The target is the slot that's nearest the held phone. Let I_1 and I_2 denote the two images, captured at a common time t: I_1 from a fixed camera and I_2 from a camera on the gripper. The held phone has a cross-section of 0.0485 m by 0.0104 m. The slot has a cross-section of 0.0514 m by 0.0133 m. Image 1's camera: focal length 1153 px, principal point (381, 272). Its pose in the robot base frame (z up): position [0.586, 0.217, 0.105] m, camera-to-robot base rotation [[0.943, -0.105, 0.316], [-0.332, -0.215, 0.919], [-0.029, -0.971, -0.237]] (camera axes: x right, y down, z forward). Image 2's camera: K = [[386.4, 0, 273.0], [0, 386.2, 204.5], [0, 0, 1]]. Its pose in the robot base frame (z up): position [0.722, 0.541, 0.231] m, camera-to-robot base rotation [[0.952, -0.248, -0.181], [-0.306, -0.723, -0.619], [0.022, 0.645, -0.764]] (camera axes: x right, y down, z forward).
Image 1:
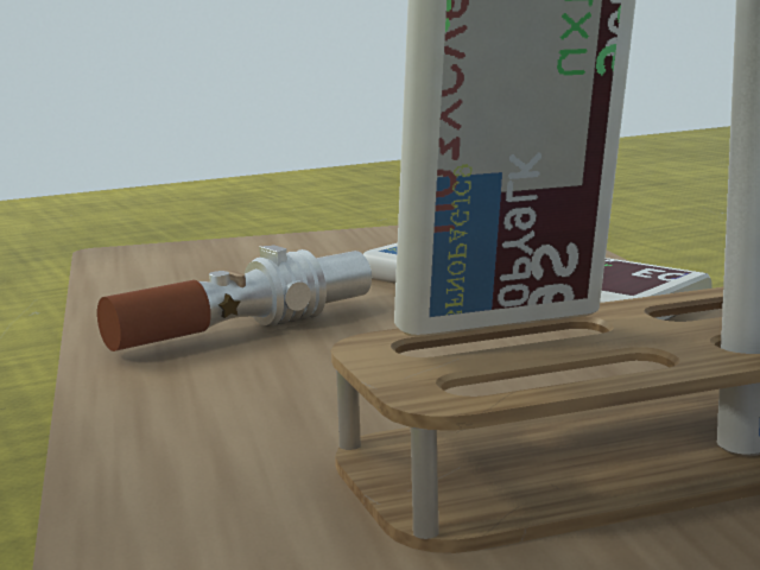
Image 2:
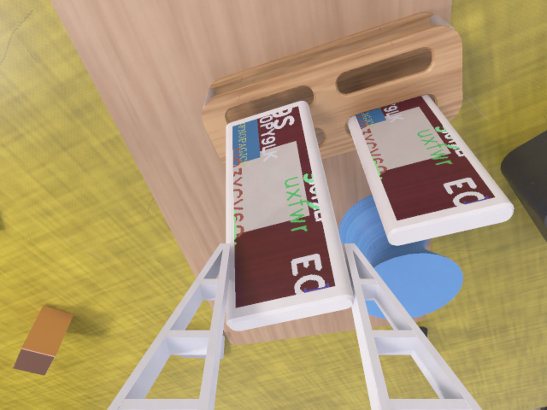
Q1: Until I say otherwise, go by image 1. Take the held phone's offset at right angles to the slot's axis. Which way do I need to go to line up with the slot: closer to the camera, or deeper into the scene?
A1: Deeper into the scene.

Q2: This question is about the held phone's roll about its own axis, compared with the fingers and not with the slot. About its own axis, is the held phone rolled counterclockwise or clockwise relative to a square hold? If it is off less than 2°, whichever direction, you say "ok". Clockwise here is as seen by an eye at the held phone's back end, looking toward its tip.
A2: counterclockwise

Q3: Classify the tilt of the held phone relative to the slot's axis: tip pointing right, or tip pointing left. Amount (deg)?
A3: left, 4°

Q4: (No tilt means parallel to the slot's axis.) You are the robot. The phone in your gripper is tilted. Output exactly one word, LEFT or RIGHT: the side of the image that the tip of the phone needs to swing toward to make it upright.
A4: RIGHT

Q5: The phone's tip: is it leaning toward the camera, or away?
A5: away

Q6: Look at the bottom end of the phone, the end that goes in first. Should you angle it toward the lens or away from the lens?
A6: toward

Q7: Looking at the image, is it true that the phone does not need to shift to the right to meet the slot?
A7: No

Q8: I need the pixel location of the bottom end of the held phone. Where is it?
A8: (498, 318)

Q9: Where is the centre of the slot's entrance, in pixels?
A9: (504, 335)

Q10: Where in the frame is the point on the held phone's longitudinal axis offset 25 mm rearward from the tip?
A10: (507, 213)

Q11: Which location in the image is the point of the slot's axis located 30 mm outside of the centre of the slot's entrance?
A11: (503, 205)

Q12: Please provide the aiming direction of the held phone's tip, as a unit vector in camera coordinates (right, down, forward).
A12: [-0.03, 0.92, 0.39]

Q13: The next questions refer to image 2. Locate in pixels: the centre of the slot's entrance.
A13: (269, 108)

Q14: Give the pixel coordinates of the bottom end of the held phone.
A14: (267, 118)

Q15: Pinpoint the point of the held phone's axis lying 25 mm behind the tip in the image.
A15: (270, 147)

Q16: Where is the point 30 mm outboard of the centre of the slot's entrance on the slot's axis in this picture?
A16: (270, 135)

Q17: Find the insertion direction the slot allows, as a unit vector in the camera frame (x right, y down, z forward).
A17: [-0.02, -0.64, 0.76]

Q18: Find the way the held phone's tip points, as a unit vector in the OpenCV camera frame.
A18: [-0.08, -0.76, 0.65]

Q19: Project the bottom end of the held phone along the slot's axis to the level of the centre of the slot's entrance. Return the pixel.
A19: (267, 113)

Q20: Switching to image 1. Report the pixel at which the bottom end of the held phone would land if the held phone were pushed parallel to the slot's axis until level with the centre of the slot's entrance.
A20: (498, 340)
